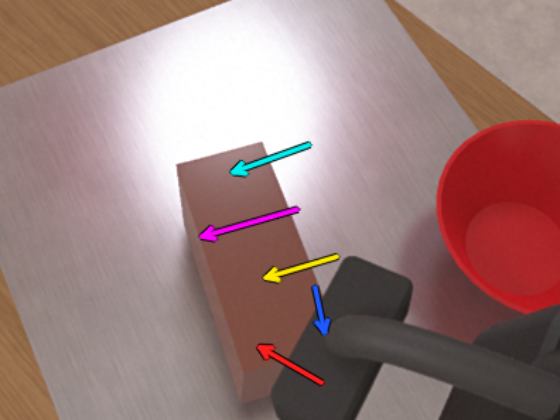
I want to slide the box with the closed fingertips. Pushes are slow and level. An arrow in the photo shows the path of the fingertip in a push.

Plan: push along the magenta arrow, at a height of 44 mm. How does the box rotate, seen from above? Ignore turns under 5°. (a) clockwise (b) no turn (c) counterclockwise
c
